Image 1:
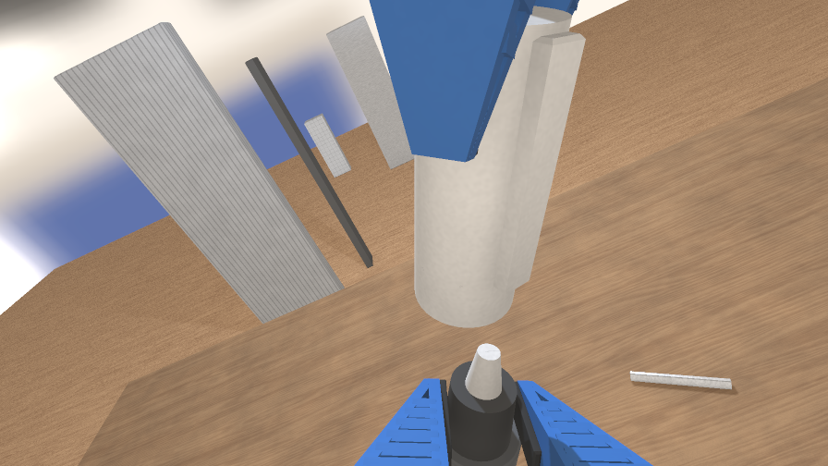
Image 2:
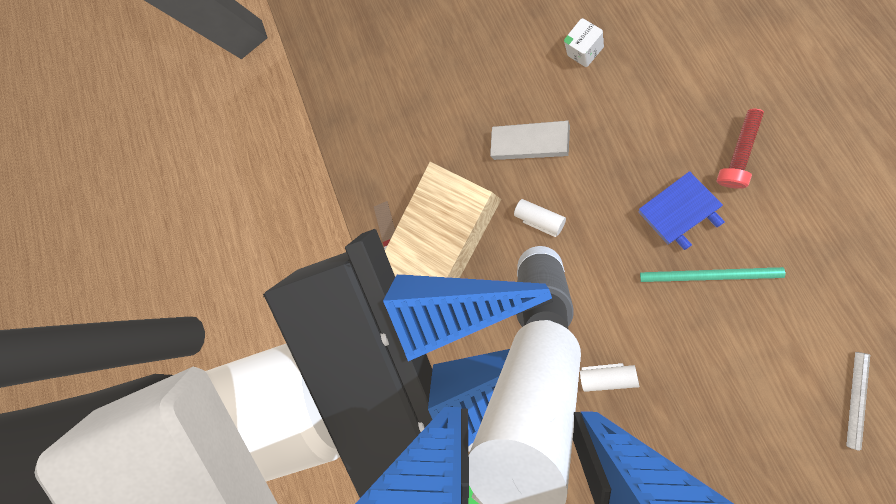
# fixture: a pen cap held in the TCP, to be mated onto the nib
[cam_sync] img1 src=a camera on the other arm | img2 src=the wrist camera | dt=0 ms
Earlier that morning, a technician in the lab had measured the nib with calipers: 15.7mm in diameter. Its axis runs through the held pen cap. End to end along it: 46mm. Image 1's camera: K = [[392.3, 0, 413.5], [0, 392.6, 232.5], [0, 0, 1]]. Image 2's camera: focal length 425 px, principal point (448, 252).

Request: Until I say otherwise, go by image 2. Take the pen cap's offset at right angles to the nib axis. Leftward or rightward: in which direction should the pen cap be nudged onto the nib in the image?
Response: Rightward
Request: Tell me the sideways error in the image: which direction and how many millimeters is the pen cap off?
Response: Left, 0.7 mm
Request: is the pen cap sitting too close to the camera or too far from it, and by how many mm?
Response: too close to the camera, 6.5 mm
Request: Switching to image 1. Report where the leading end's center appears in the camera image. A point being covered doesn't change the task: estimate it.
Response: (463, 290)
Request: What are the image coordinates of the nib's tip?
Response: (488, 351)
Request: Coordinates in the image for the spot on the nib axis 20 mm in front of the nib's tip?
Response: (502, 268)
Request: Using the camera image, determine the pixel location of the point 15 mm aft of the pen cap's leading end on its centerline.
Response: (469, 226)
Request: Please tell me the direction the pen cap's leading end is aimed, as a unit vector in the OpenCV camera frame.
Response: [0.00, 0.80, 0.59]
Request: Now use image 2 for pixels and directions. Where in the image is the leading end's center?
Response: (546, 350)
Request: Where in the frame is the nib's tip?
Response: (547, 345)
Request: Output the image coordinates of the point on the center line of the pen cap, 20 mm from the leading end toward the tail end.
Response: (535, 393)
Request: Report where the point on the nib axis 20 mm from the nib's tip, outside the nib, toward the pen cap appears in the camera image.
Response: (551, 382)
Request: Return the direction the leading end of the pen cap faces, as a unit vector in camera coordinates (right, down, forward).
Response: [0.33, -0.31, 0.89]
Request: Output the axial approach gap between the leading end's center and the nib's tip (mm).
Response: 14.3
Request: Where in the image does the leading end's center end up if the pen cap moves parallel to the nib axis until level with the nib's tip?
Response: (543, 326)
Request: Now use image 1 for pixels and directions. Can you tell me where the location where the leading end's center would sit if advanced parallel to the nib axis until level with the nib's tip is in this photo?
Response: (456, 347)
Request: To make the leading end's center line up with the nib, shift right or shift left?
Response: right
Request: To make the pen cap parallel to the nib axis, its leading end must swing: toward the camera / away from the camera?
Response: toward
